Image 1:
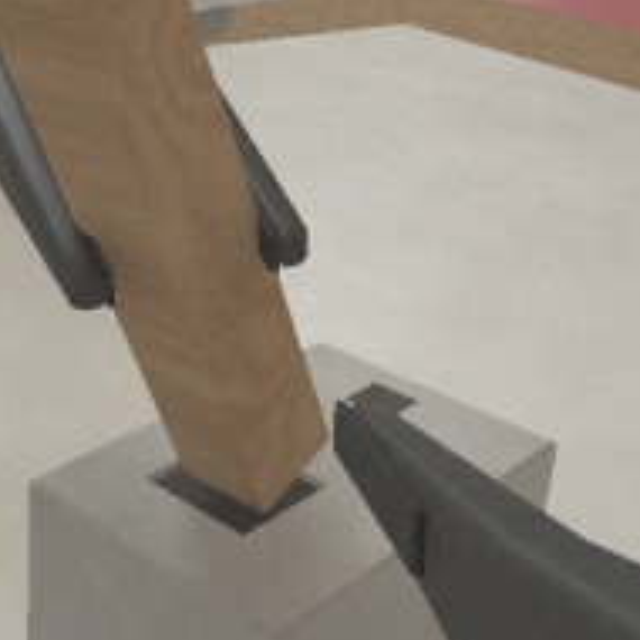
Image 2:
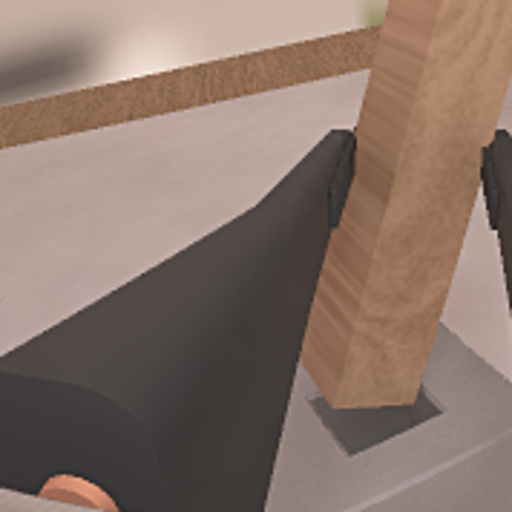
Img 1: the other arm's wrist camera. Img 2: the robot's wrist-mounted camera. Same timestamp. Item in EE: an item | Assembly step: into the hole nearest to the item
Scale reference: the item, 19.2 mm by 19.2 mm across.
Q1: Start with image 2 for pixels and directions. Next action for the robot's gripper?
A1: Tilt the item's back end 25 degrees left and 5 degrees to the near side, pivoting on its leading end. Move the item 2.9 mm right and 1.8 mm to the near side. Then guide it straight in.
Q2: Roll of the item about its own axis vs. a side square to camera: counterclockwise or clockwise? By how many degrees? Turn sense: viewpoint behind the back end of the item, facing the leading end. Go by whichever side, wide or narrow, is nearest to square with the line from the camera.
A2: 33 degrees counterclockwise
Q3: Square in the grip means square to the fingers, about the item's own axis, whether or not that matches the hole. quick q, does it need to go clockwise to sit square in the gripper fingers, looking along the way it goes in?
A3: yes
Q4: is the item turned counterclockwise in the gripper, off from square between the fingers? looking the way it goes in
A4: yes
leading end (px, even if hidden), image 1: x=257, y=457
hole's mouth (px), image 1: x=236, y=481
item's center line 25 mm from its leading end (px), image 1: x=221, y=362
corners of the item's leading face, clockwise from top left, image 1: x=249, y=406, x=325, y=441, x=265, y=512, x=190, y=472
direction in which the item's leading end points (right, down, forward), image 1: [0.32, 0.74, 0.59]
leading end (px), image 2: x=354, y=384
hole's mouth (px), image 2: x=373, y=404
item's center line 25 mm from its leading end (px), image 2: x=382, y=284
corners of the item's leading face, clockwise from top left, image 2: x=301, y=362, x=372, y=361, x=409, y=404, x=333, y=409
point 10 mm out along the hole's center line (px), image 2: x=364, y=370
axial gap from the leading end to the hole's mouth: 5.4 mm
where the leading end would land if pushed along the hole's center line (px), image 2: x=359, y=402
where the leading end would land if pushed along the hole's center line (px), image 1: x=255, y=482
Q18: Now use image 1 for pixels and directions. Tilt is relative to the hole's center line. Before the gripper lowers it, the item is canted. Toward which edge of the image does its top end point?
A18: Left
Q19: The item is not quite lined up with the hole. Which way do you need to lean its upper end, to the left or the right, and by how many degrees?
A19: To the right, 17°
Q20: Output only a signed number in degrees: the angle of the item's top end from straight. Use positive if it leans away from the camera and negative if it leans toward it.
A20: -20
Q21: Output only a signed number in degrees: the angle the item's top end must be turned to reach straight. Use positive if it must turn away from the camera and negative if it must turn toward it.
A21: 20
